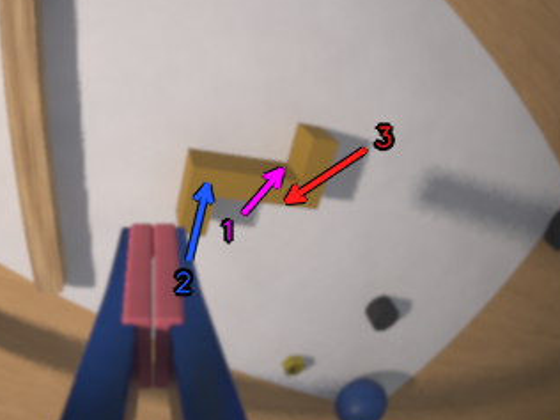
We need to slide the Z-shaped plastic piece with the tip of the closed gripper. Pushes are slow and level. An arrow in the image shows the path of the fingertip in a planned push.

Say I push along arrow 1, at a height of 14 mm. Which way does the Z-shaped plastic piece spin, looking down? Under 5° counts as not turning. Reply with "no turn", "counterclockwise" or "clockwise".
counterclockwise
